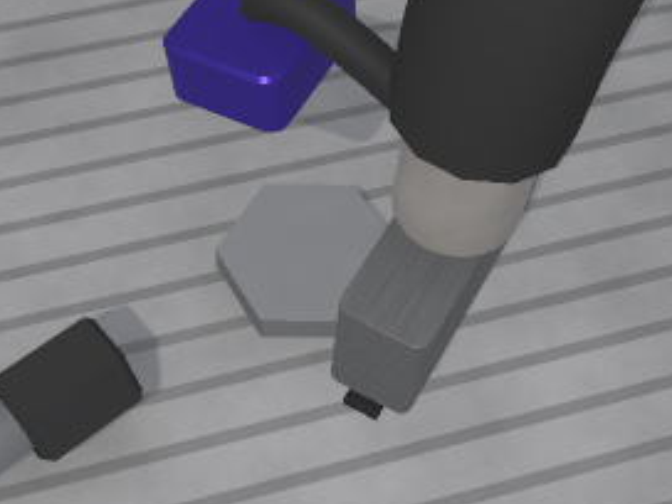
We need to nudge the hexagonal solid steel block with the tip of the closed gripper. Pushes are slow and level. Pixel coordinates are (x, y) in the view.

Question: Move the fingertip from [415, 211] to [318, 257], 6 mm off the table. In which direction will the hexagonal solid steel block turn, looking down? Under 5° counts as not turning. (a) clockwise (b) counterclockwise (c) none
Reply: c
